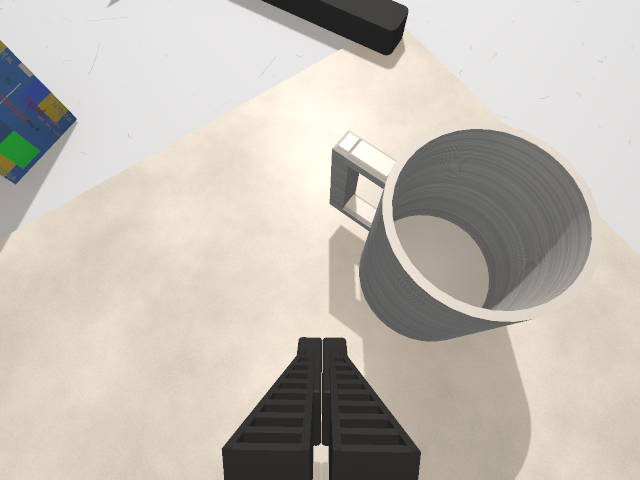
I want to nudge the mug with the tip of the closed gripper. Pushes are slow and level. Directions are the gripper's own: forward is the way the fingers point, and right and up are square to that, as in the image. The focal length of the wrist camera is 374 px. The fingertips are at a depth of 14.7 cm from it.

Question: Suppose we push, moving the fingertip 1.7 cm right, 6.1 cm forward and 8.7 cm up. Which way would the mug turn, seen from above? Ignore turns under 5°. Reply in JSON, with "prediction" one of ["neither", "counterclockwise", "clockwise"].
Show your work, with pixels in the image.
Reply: The push goes from [322, 360] to [359, 131].
In the image, it goes mostly up.
The center of mass is at [435, 246]. Projected to the push's height, it's at [448, 231].
The push's line passes left of the center of mass.
Pushing up, left of the center of mass, turns it clockwise.
Answer: {"prediction": "clockwise"}
